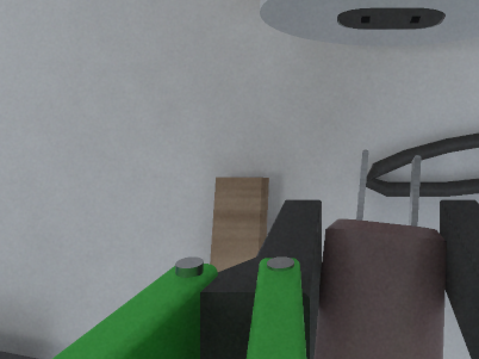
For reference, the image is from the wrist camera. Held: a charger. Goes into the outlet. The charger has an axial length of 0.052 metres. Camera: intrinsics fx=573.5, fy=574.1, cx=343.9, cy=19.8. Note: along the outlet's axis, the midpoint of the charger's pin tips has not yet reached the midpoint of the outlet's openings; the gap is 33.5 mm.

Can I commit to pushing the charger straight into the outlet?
No. Swing the charger's back end 5° right and 9° to the far side, pivoting on its tip. Shift the charger 0.6 mm right and 3.7 mm to the near side. Then push it straight in.
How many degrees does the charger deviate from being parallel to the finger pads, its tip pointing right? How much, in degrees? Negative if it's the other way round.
6
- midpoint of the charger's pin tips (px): (390, 154)
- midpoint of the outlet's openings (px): (390, 19)
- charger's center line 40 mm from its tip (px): (377, 337)
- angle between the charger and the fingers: 67°
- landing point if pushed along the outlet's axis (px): (388, 23)
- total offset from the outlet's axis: 3.7 mm
